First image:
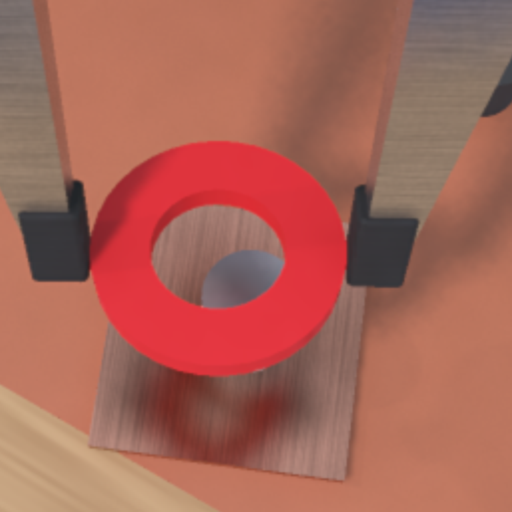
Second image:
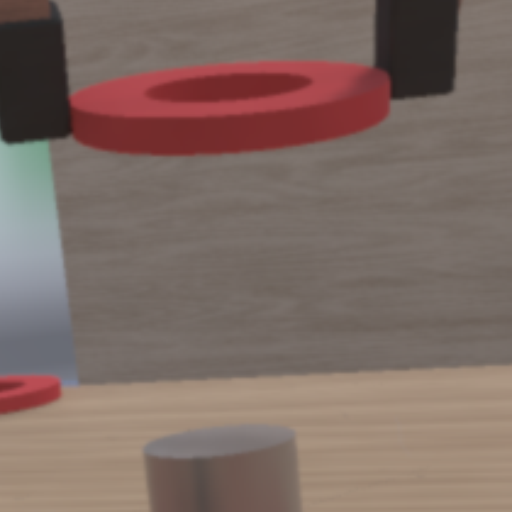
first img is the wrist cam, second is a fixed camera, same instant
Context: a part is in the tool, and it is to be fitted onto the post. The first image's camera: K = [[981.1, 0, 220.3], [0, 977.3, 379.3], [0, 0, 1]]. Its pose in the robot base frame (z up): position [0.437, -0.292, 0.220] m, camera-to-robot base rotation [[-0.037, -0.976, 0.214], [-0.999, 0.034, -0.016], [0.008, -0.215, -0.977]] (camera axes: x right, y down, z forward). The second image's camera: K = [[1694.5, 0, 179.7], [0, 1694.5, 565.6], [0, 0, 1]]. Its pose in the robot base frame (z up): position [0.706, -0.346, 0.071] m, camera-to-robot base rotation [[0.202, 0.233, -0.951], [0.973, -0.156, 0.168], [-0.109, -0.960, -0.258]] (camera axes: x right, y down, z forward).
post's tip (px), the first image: [250, 296]
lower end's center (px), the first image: [218, 261]
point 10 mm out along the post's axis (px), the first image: [252, 280]
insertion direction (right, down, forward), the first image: [-0.01, 0.21, 0.98]
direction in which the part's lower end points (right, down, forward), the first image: [0.00, 0.38, 0.93]
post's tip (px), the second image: [218, 440]
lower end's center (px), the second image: [230, 123]
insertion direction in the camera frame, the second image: [0.11, 0.96, 0.26]
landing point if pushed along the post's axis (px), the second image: [260, 425]
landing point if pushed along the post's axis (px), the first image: [217, 326]

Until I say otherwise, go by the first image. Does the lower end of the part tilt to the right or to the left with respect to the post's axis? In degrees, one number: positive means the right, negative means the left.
1

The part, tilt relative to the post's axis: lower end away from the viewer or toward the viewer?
toward

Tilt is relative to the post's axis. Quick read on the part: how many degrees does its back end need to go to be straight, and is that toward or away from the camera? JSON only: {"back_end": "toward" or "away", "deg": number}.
{"back_end": "toward", "deg": 10}

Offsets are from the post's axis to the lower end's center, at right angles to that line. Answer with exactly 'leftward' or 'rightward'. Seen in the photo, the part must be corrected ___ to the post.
rightward

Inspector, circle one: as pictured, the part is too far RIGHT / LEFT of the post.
Left

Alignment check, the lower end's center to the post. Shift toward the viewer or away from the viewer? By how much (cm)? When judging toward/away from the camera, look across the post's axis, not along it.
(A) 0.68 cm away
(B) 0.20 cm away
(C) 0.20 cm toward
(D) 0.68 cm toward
A

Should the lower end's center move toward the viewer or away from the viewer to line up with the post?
away

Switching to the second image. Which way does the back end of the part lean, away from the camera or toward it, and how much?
Toward the camera, 9 degrees.

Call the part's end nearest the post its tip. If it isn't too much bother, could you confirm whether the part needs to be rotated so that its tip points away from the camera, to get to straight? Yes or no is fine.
No
